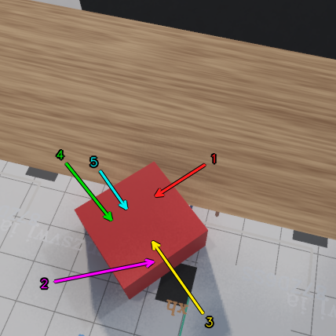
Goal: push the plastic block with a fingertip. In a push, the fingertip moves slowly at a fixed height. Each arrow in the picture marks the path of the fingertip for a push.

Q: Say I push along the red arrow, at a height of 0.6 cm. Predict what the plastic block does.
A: It slides, and turns counterclockwise by about 15° (seen from above).

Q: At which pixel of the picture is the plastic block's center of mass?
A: [142, 228]

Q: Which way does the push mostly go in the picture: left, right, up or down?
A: left

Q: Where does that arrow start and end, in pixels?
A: From [204, 164] to [156, 195]
